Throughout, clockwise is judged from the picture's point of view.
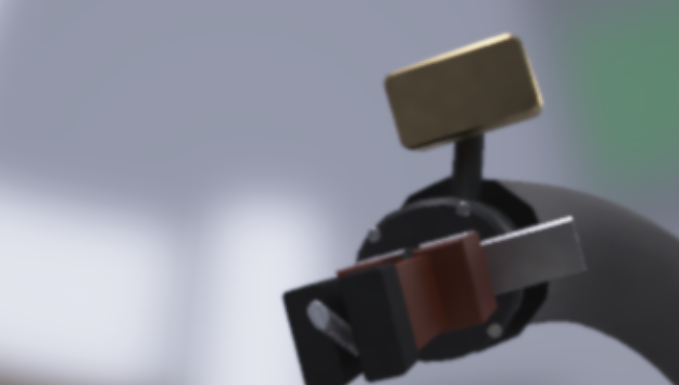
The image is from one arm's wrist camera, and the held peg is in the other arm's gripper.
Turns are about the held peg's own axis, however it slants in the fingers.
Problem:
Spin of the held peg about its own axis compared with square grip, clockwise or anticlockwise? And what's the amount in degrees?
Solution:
20° anticlockwise
